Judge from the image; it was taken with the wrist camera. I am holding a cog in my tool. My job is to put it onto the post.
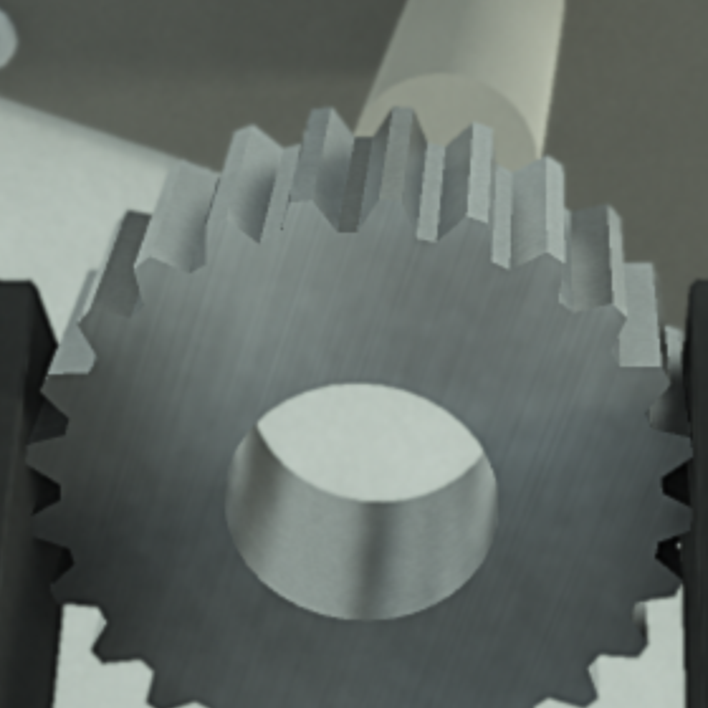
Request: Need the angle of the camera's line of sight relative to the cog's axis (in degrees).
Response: 29°
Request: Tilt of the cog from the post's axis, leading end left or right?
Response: Left
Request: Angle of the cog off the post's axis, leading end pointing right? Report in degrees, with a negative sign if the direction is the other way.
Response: -4
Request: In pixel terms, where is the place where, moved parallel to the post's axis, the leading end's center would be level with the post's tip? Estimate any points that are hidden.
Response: (442, 154)
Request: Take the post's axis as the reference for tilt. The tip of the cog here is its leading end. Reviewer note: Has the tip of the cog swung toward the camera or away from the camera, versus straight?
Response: The tip has swung 4° toward the camera.
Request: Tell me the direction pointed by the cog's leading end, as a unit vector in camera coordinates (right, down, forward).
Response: [0.00, -0.44, 0.90]
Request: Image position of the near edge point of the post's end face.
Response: (468, 77)
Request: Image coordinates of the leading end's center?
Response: (376, 392)
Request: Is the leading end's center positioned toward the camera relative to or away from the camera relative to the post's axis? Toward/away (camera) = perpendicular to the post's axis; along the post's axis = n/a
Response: Toward
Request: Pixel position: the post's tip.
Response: (443, 165)
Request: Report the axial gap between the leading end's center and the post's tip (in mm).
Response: 40.4 mm
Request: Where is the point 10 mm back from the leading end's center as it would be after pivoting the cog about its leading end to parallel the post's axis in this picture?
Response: (353, 475)
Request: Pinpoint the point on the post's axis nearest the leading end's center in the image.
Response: (378, 405)
